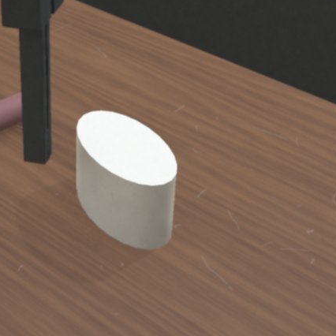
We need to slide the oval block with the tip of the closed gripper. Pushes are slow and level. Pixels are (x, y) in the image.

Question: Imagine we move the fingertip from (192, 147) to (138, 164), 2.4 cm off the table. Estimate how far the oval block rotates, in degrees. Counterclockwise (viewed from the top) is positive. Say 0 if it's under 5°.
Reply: 0
